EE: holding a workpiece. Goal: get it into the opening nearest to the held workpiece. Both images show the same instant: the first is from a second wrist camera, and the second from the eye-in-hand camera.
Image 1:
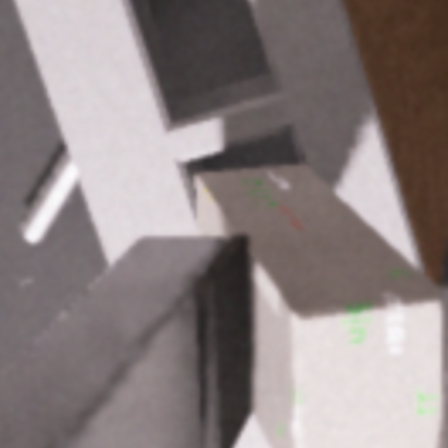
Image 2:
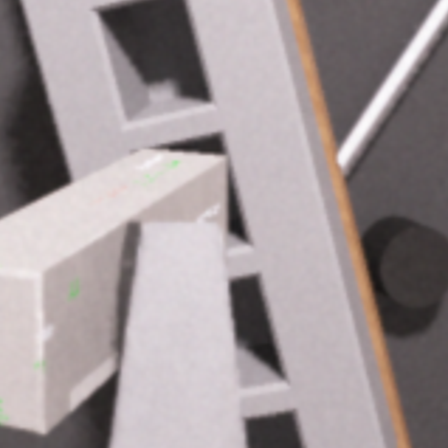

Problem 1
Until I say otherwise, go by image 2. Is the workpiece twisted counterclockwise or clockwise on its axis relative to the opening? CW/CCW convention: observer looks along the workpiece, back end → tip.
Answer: clockwise
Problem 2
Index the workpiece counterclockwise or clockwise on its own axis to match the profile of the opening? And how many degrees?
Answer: counterclockwise, 15°
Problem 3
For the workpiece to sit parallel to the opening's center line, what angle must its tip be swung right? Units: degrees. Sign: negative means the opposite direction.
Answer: -12
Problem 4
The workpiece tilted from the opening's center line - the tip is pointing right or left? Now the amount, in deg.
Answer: right, 12°
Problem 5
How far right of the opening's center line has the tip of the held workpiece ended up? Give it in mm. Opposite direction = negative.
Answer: +1
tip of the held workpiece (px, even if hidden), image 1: [252, 234]
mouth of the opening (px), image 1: [257, 210]
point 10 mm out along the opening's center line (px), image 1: [256, 229]
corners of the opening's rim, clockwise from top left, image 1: [182, 162], [289, 131], [329, 257], [225, 289]
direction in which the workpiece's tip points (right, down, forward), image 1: [-0.38, -0.15, 0.91]
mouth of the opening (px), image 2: [191, 201]
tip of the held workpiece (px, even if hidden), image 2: [185, 208]
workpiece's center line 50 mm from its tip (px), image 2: [37, 310]
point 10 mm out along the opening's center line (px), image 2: [180, 217]
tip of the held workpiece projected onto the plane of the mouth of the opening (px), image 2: [194, 195]
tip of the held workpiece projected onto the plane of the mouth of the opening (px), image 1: [253, 218]
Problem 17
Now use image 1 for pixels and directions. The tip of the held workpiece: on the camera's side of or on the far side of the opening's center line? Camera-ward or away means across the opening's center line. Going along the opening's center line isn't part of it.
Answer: far side
